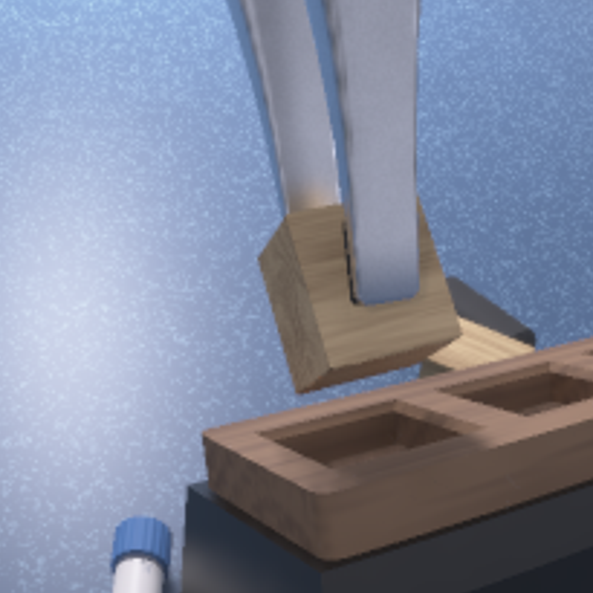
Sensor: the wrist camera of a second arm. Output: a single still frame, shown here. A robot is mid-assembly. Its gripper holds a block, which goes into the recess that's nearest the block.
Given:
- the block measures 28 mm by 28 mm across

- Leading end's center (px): (376, 367)
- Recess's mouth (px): (367, 430)
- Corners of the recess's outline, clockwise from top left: (267, 432), (392, 402), (473, 428), (337, 464)
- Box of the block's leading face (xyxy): [298, 337, 460, 395]
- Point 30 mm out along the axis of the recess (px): (352, 285)
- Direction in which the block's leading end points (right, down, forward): [0.27, 0.95, -0.16]
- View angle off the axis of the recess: 74°
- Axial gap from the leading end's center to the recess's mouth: 12.7 mm
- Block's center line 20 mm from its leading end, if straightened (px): (366, 269)
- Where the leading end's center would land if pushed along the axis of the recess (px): (382, 427)

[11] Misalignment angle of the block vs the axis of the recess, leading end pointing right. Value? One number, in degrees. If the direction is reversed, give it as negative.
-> 11

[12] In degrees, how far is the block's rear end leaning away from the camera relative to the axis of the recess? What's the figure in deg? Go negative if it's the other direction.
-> 19

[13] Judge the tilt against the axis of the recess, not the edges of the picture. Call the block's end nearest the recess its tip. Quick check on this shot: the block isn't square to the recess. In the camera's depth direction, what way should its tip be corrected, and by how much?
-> Away from the camera, 19°

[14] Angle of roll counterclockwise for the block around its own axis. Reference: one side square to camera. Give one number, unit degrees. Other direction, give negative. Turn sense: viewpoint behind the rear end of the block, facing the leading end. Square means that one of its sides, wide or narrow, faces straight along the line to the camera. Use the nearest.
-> 20
